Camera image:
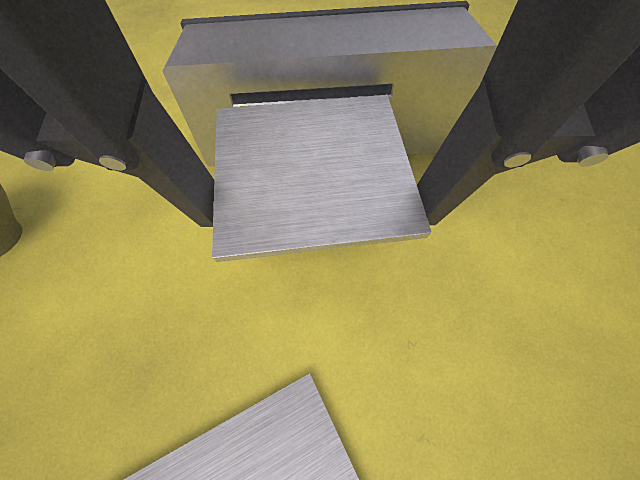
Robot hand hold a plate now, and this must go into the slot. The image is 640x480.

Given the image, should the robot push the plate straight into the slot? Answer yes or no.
No. Tilt the plate's rear end 4.6 degrees left and 9.0 degrees closer to the camera, pivoting on its leading end. Shift the plate 4 mm right and 2 mm farther from the camera. Then guide it straight in.
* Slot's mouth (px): [311, 95]
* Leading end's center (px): [303, 105]
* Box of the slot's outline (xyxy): [230, 84, 392, 105]
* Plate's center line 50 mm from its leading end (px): [318, 210]
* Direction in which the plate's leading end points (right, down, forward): [-0.13, -0.90, 0.42]
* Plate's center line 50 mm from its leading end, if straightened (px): [306, 196]
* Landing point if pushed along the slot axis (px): [303, 91]
